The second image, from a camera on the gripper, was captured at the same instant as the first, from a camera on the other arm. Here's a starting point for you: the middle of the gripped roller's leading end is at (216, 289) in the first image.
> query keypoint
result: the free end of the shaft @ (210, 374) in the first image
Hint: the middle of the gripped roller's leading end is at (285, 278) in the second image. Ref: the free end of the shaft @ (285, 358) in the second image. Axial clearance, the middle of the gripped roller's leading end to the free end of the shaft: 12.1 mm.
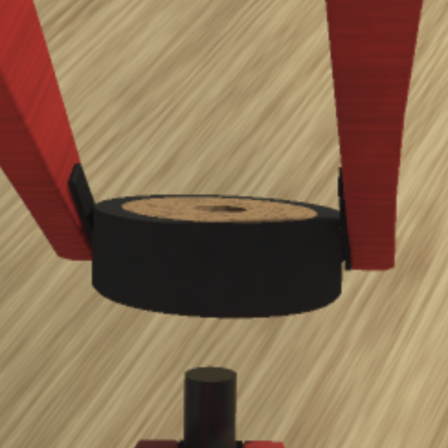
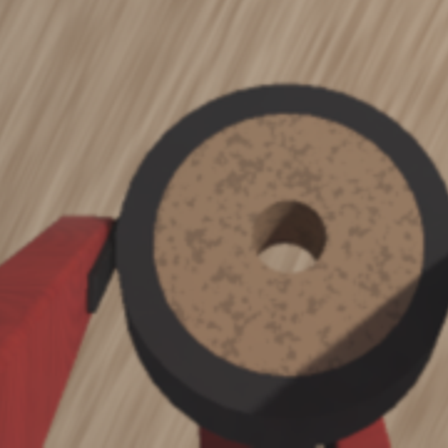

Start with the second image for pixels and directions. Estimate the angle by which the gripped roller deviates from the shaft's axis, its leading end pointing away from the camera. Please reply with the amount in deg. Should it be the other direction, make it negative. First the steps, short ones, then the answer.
If it were straight, the gripped roller would be seen about 22° from end-on
It's seen about 21° from end-on
Its tail end leans 22 - 21 = 1° closer to the camera, so its leading end points farther from the camera
Final answer: 1

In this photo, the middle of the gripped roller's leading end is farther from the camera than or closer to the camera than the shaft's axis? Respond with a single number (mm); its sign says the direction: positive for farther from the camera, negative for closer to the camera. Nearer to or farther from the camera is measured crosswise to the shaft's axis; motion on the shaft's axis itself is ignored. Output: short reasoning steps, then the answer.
The second image: leading end at (285, 278), shaft at (285, 358)
The first image: leading end at (216, 289), shaft at (210, 374)
Let g be the gap along the axis, d the offset away from the second image's camera, and s the offset to the right in the second image
s ≈ -0.3 mm
In the second image it looks 9.0 mm out along the axis: 0.32 g + 0.95 d = 9.0
In the first image it looks 13.1 mm out along the axis: 0.96 g + 0.27 d - 0.06 s = 13.1
Solving: g = 12.1 mm, d = 5.4 mm
Final answer: 5.4

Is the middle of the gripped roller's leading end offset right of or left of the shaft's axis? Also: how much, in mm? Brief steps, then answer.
Leading end at (285, 278), shaft at (285, 358)
Gap along the axis ≈ 12.1 mm
Pushed straight on, it lands at (284, 314)
Its miss has a component of 2.5 px left
Scale that way ≈ 7.81 px/mm
Offset = 2.5 / 7.81 = 0.3 mm
Final answer: Left, 0.3 mm

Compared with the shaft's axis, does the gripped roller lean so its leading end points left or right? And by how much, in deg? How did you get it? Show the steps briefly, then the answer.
Leading end at (285, 278)
10 mm back along its center line: (288, 245)
If it were straight, that would be at (285, 244)
The difference has a component of 2.7 px right
At about 8.62 px/mm, that's 2.7 / 8.62 = 0.3 mm
Its tail end leans asin(0.3 / 10) = 2° that way, so its leading end points left
Final answer: Left, 2°
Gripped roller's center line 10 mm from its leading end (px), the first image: (219, 226)
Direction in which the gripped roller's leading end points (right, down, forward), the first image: [-0.04, 1.00, 0.06]
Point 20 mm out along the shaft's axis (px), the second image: (287, 298)
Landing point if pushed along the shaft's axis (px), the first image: (215, 364)

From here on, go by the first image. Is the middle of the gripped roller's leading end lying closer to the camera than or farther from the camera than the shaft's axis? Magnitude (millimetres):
Farther, 5.4 mm

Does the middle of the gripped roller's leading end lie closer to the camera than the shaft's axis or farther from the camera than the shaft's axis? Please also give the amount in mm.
Farther, 5.4 mm
